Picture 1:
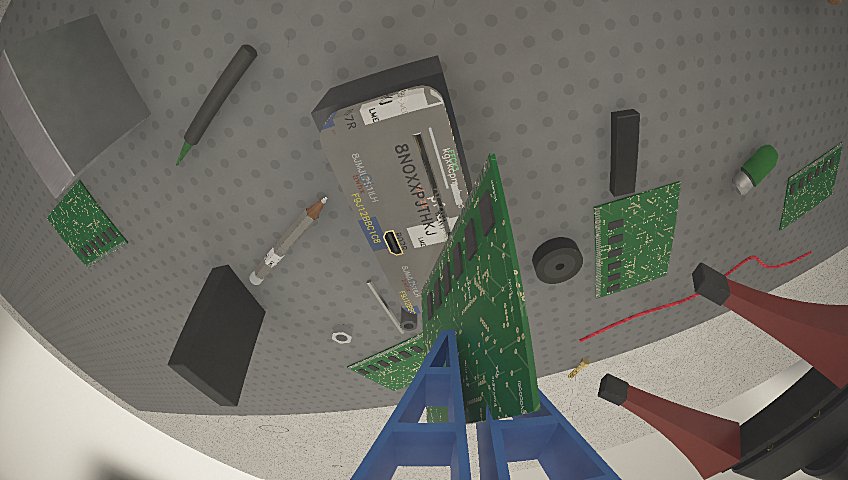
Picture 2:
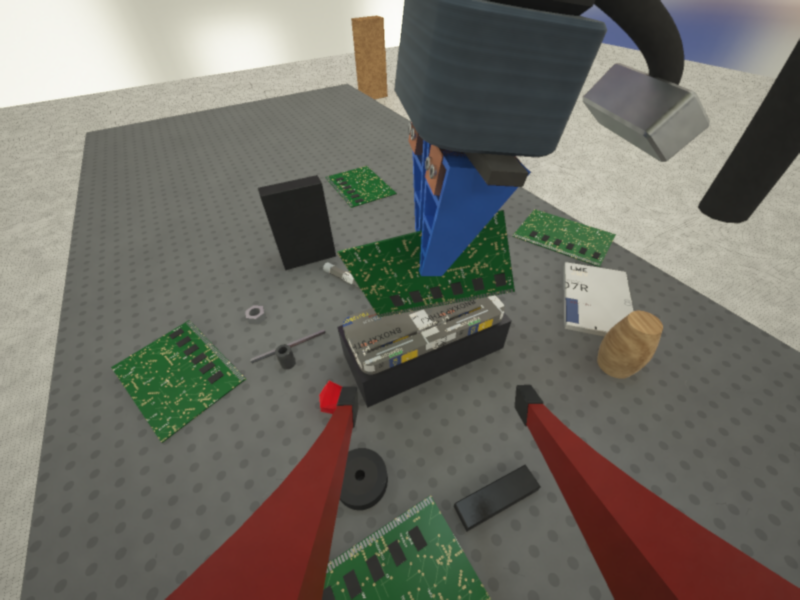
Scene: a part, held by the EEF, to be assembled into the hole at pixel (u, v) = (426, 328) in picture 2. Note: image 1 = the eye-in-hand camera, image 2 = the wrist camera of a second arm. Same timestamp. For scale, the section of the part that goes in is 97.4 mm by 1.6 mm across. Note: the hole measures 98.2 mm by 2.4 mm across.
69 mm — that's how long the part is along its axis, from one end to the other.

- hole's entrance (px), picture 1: (447, 231)
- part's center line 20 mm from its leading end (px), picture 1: (452, 288)
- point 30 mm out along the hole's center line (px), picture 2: (427, 299)
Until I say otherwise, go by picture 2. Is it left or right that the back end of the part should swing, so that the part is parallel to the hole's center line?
right
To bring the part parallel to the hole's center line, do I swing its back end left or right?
right
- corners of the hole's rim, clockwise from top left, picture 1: (415, 140), (421, 138), (469, 295), (465, 295)
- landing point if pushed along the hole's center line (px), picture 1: (444, 209)
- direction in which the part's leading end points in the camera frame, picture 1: [-0.04, -0.85, 0.52]
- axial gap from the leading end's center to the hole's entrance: 21.2 mm
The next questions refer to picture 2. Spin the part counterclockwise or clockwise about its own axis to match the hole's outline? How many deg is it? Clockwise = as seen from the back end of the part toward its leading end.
27° counterclockwise
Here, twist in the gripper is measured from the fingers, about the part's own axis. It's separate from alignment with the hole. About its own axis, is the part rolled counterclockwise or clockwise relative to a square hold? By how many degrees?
12° clockwise
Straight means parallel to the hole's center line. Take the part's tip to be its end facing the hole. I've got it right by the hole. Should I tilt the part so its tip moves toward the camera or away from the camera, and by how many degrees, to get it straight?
Tip toward the camera, 7°
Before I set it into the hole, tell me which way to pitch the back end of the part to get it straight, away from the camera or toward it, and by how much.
Away from the camera by 7°
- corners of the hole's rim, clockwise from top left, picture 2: (366, 350), (479, 306), (481, 308), (367, 352)
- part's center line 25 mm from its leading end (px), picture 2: (434, 282)
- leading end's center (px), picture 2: (443, 304)
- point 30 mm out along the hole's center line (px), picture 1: (452, 279)
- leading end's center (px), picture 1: (448, 241)
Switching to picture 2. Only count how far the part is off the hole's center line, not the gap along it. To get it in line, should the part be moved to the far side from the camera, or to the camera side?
To the camera side, 5.0 mm.
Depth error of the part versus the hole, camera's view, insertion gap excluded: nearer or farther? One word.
farther
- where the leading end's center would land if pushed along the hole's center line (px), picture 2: (441, 324)
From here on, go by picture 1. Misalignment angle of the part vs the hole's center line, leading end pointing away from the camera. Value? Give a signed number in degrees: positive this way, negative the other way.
-18
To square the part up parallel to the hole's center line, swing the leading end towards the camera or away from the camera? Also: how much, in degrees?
18° away
